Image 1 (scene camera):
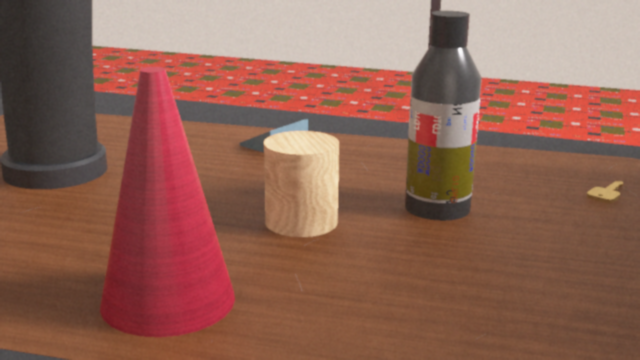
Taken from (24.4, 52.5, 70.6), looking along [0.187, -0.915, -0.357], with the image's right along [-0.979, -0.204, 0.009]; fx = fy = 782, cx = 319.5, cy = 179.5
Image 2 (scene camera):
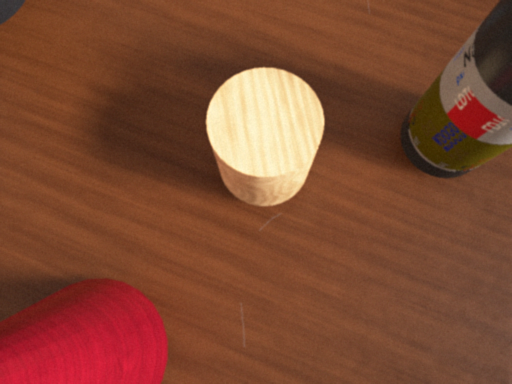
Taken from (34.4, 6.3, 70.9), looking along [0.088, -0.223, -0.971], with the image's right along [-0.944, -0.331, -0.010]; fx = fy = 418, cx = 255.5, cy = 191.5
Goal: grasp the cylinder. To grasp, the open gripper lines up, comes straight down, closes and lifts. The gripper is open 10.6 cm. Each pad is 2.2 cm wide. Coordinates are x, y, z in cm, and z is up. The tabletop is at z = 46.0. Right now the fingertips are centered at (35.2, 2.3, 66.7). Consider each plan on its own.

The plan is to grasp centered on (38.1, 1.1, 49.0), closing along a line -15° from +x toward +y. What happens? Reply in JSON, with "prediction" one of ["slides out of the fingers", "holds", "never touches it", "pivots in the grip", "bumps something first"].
{"prediction": "slides out of the fingers"}

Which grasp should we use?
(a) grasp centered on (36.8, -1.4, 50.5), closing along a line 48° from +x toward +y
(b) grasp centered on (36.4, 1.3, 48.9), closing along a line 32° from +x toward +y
(a)

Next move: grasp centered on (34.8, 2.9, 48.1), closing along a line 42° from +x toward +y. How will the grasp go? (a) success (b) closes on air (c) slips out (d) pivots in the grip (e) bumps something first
b

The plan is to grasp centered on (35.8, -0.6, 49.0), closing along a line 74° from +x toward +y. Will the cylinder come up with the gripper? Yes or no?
Yes
